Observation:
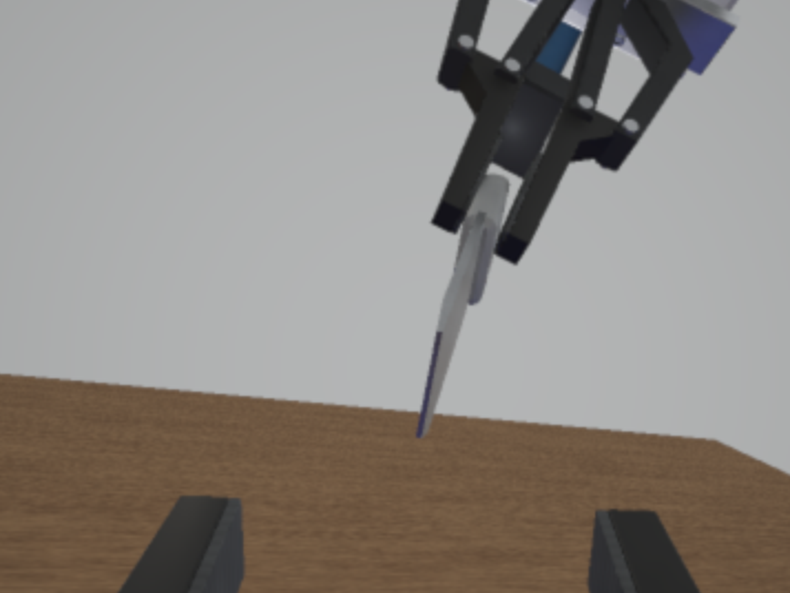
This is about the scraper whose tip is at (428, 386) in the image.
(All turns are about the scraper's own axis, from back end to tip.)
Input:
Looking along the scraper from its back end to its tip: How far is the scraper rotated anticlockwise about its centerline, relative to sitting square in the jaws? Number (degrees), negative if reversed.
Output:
-14.7
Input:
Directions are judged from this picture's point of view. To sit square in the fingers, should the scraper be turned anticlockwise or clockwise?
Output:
clockwise
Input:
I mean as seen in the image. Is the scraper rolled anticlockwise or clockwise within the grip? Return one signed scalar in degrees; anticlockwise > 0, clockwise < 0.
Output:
14.7
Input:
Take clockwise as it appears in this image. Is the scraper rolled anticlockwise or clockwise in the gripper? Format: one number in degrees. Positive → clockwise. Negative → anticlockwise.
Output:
-14.7
